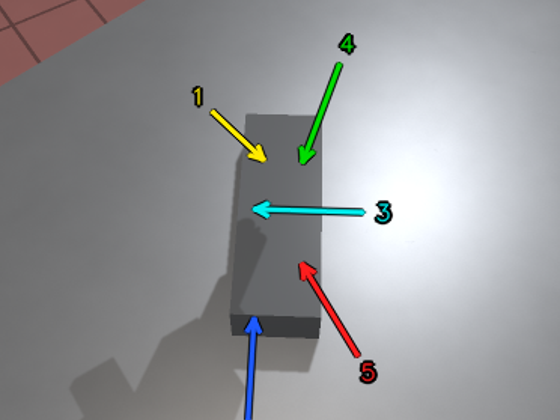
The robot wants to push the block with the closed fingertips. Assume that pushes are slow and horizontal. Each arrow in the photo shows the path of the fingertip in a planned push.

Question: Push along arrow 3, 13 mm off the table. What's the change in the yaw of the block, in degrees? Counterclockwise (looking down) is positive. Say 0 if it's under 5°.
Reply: 28
